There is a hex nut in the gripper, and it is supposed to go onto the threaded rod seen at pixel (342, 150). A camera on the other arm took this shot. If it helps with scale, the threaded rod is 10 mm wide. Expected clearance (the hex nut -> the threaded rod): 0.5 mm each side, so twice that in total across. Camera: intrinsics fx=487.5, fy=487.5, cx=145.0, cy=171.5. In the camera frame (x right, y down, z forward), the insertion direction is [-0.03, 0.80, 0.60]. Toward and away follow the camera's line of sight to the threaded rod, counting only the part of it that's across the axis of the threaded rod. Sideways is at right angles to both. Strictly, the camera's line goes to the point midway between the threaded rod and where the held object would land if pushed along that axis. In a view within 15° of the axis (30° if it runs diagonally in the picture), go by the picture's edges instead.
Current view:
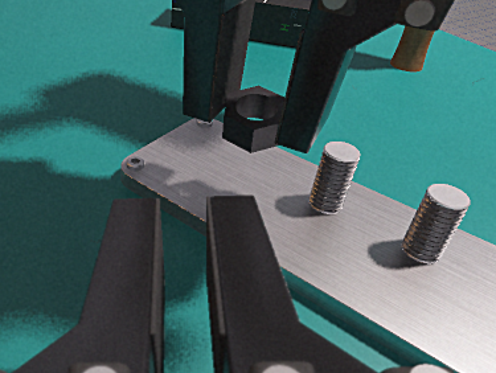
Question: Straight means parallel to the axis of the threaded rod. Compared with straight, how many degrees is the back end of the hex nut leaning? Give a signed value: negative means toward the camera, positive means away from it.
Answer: -11°
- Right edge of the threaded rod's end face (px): [360, 154]
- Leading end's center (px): [253, 130]
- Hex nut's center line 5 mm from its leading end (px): [255, 116]
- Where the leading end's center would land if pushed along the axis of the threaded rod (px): [251, 141]
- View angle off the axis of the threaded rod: 59°
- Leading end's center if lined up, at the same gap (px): [345, 139]
